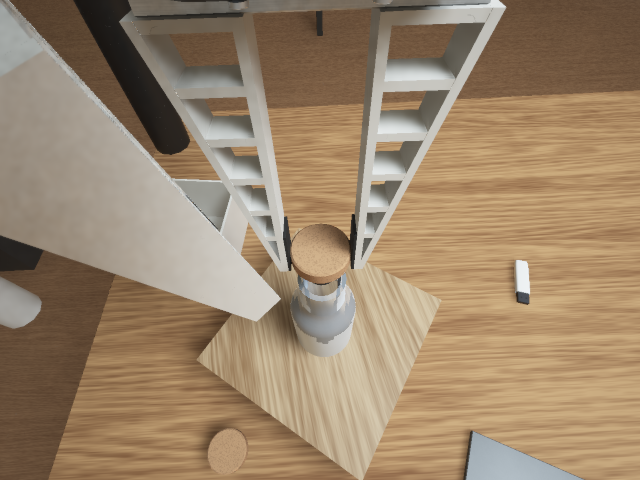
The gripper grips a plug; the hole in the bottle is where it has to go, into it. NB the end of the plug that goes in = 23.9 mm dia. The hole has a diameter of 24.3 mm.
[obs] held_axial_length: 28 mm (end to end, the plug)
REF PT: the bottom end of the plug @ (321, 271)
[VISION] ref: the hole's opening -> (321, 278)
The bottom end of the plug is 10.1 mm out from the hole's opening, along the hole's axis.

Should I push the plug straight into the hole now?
Yes. It's lined up and straight, so slide it straight in.

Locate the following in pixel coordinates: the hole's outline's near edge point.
(322, 295)

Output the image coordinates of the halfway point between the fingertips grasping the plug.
(320, 259)

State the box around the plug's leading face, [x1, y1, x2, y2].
[306, 257, 336, 285]

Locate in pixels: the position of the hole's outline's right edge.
(340, 277)

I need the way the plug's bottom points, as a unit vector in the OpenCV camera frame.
[0.03, 0.54, 0.84]

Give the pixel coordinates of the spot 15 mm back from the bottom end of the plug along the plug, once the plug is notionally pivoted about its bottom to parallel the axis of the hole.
(320, 259)
